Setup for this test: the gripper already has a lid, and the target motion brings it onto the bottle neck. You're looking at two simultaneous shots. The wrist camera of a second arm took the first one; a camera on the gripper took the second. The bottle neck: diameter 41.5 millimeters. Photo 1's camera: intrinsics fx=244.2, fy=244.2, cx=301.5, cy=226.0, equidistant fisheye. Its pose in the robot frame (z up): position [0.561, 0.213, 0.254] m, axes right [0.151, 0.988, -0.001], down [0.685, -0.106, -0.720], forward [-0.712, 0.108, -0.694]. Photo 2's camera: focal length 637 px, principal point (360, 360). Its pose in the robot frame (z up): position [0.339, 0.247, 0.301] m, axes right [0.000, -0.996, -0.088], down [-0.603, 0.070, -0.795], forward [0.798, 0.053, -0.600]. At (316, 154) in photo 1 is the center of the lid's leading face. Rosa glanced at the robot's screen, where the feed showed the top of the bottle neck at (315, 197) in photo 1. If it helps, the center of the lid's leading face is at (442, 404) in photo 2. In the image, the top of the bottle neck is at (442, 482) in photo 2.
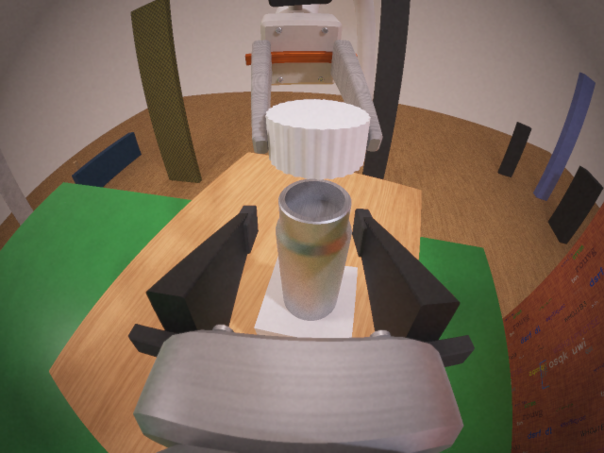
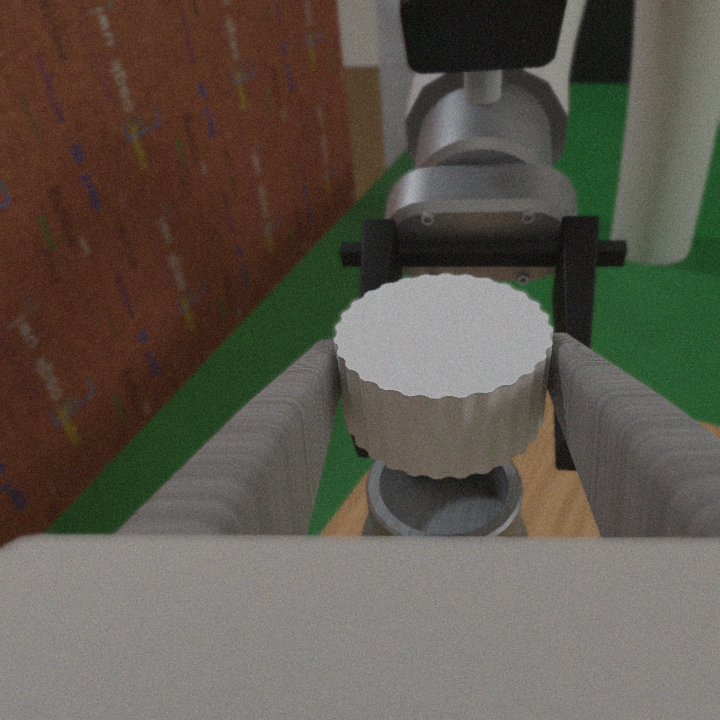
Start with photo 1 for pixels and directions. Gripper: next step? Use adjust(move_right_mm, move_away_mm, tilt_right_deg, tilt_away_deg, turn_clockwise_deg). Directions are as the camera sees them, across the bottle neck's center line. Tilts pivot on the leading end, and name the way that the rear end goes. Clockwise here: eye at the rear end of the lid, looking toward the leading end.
adjust(0.1, 0.0, 0, 0, 0)
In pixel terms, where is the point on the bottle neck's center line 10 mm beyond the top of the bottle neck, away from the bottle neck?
(315, 182)
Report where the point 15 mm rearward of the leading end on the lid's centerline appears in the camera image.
(317, 126)
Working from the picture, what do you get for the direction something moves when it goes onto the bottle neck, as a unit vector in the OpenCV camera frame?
[0.00, 0.72, 0.69]
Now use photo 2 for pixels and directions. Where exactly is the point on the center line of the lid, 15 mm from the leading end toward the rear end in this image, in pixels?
(441, 354)
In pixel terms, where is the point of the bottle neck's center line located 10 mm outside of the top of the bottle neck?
(442, 455)
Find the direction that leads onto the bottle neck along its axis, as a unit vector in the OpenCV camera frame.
[0.09, 0.79, 0.60]
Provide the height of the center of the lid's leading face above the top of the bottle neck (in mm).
27
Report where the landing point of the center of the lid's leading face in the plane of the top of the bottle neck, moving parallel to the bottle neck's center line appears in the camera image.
(443, 482)
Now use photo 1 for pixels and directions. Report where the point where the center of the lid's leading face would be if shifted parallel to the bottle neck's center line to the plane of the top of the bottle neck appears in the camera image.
(315, 197)
